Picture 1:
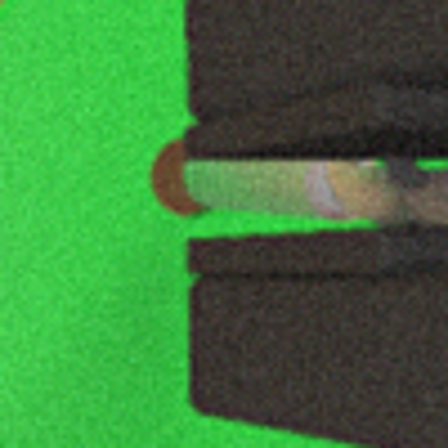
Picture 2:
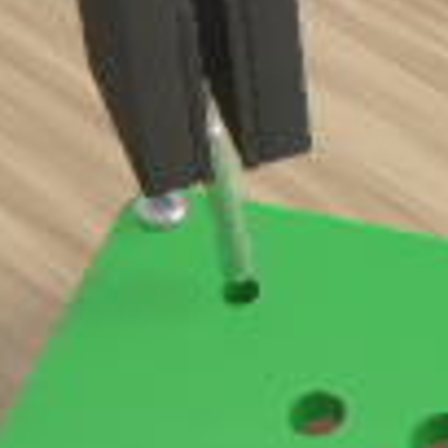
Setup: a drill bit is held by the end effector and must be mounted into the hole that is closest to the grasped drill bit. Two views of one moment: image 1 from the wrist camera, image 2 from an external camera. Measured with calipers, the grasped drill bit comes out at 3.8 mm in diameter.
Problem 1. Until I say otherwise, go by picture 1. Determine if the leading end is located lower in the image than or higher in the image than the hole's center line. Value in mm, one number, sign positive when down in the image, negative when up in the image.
0.0
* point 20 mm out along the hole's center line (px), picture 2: [220, 177]
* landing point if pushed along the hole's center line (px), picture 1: [200, 176]
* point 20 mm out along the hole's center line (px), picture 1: [270, 168]
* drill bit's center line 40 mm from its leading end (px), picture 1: [434, 188]
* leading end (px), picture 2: [237, 273]
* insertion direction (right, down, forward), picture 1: [-0.31, 0.02, 0.95]
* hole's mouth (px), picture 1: [190, 176]
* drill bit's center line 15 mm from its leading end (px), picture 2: [219, 191]
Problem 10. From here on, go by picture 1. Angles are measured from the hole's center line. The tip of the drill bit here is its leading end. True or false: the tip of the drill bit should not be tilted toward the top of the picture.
True
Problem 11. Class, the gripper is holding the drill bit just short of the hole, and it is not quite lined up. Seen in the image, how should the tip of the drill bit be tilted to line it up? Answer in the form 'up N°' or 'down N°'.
down 2°
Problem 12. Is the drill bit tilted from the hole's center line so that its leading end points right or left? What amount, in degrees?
left, 1 degree
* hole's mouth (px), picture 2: [239, 291]
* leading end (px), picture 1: [213, 175]
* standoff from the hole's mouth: 3.8 mm
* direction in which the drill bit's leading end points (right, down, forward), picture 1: [-0.33, -0.02, 0.94]
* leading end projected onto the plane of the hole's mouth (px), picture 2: [241, 294]
